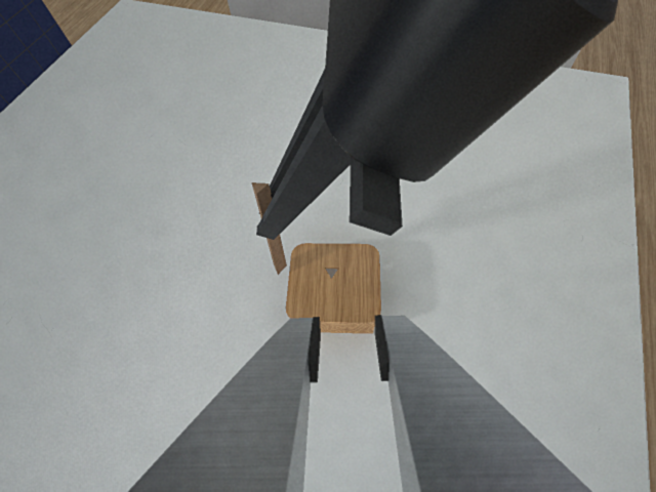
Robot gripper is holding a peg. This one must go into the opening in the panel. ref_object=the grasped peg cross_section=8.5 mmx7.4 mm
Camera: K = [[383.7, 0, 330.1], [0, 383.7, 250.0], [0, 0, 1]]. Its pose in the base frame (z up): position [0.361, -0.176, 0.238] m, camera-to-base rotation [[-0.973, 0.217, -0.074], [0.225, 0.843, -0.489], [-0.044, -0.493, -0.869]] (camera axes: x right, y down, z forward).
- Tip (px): (279, 268)
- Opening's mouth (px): (331, 271)
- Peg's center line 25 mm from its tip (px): (273, 243)
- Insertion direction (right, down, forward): [0.04, 0.49, 0.87]
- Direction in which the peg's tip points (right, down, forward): [0.03, 0.60, 0.80]
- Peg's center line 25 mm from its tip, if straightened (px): (272, 248)
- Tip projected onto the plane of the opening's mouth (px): (280, 270)

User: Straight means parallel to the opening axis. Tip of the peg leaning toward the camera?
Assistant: Yes

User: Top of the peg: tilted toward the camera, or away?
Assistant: Away

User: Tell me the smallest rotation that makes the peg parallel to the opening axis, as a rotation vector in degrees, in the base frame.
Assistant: [-7, 2, 0]

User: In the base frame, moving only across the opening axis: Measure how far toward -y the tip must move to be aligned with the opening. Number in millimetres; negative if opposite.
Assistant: -8.6

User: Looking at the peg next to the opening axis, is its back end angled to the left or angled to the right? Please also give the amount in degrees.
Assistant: 2.1 degrees right

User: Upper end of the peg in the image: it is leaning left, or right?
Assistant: right

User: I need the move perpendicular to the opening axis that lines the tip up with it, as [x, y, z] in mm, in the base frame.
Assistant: [-31.0, 8.6, 0.0]

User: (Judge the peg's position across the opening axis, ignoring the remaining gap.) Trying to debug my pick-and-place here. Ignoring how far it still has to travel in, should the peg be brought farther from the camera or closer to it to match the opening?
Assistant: Closer
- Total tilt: 7.3 degrees
